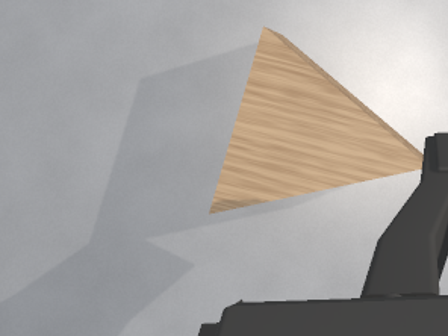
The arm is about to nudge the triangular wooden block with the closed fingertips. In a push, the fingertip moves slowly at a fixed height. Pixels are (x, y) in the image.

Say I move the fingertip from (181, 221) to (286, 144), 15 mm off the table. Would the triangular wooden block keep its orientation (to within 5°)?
No.
